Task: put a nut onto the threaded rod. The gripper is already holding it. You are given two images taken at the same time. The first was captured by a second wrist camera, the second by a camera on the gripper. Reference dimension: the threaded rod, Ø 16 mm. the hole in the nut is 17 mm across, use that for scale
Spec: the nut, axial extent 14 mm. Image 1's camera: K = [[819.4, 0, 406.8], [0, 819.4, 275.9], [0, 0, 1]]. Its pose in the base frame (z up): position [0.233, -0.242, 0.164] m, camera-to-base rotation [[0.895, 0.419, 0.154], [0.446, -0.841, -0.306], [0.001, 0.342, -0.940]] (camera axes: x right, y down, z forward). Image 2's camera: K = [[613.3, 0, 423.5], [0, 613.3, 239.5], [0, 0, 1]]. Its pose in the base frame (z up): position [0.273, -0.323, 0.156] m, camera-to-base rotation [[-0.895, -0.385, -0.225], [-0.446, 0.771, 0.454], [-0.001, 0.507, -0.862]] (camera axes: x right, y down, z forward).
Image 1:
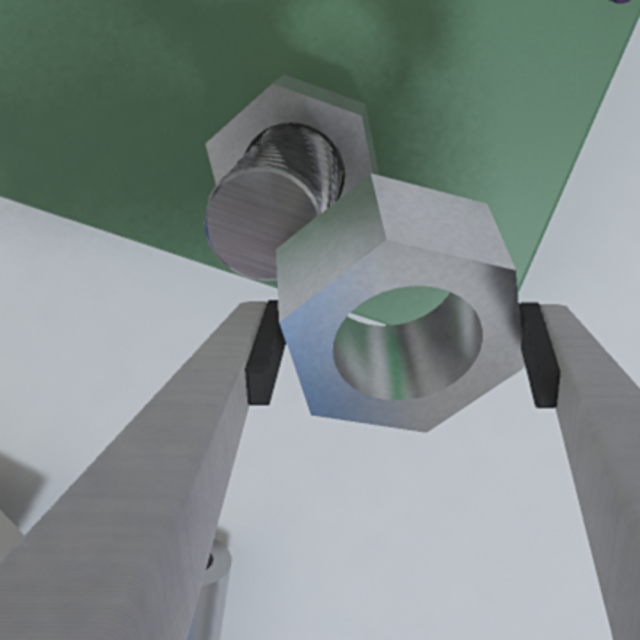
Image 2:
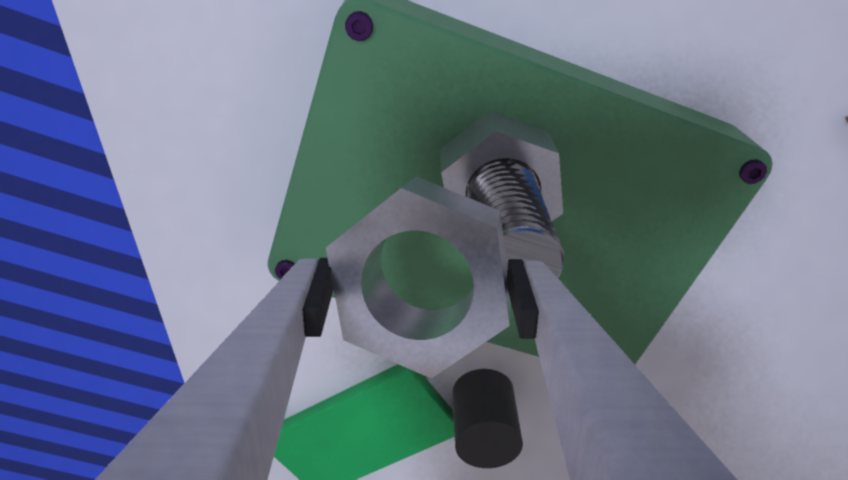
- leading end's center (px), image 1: (391, 273)
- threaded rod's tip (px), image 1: (263, 226)
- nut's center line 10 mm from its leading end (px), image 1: (403, 325)
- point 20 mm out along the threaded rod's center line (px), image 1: (232, 280)
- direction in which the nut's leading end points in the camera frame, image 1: [-0.15, -0.60, 0.79]
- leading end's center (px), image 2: (430, 262)
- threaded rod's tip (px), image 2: (521, 265)
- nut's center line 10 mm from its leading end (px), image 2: (420, 279)
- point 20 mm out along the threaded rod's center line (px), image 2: (539, 336)
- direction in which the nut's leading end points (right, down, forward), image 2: [0.15, -0.23, 0.96]
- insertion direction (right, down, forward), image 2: [0.00, -0.51, 0.86]
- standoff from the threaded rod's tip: 5.8 mm
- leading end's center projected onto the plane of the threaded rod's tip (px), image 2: (429, 244)
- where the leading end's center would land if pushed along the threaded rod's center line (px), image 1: (392, 258)
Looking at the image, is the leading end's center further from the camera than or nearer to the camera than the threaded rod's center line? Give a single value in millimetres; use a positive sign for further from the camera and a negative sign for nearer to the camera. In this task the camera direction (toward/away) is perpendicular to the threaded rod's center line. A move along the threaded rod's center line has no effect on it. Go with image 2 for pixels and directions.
-6.9
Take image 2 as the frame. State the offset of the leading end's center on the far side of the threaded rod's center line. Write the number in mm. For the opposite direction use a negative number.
-6.9
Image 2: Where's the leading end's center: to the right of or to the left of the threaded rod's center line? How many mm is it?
left, 15.7 mm
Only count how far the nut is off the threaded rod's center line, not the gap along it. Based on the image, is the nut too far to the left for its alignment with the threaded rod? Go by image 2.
Yes
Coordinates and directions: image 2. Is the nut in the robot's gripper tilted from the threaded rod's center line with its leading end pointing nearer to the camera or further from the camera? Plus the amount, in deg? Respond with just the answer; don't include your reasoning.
further, 18.4 degrees
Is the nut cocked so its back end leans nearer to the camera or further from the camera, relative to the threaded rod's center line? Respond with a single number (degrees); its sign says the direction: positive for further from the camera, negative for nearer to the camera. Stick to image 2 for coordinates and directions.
-18.4
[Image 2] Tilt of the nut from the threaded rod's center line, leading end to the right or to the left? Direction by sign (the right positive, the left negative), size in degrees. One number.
+6.0
